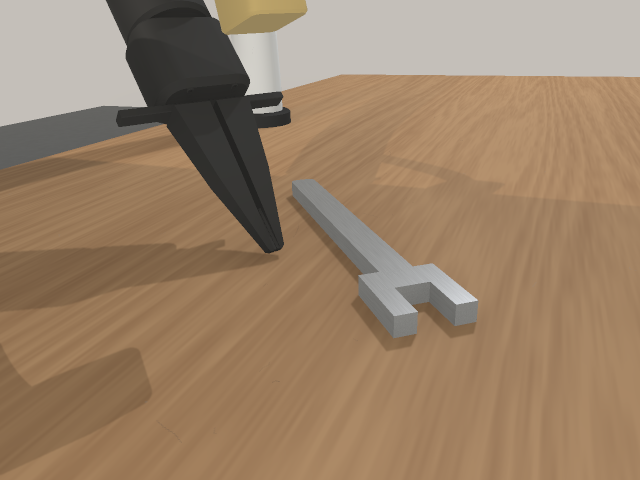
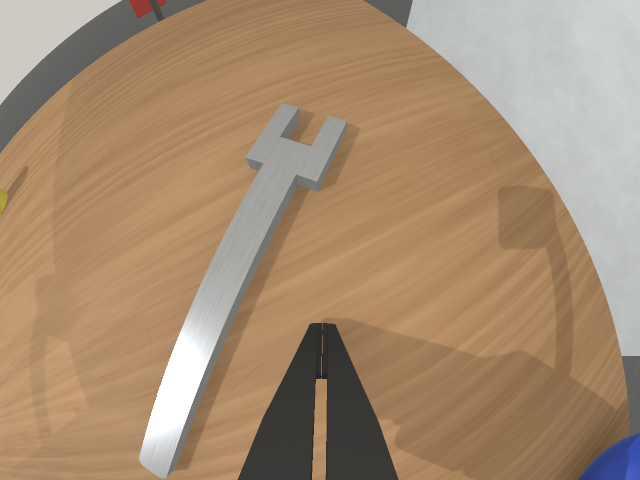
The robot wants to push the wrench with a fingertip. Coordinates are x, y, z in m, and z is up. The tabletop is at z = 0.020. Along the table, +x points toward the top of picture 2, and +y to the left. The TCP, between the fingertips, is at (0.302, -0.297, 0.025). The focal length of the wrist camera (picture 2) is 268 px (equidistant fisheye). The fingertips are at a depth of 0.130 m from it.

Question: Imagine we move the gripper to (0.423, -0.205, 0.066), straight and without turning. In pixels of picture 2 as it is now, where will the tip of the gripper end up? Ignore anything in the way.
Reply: (166, 99)

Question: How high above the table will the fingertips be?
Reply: 0.046 m

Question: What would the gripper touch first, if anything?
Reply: Nothing

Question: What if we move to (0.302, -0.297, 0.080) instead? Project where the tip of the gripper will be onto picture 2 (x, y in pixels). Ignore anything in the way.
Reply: (322, 332)
